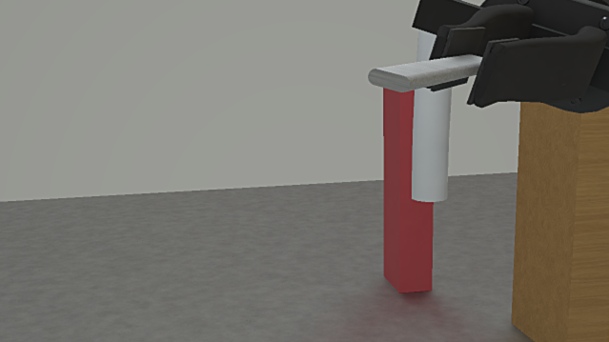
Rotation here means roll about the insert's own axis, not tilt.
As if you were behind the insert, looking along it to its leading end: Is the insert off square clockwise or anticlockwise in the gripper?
Clockwise
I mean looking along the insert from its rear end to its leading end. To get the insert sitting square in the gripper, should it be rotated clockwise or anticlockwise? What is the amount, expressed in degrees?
Anticlockwise, 5 deg
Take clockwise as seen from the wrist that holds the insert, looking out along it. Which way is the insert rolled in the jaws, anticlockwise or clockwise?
Clockwise
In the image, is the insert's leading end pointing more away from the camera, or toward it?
Toward
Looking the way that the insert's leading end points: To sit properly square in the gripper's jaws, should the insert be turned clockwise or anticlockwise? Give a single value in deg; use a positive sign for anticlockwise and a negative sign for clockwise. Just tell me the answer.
5
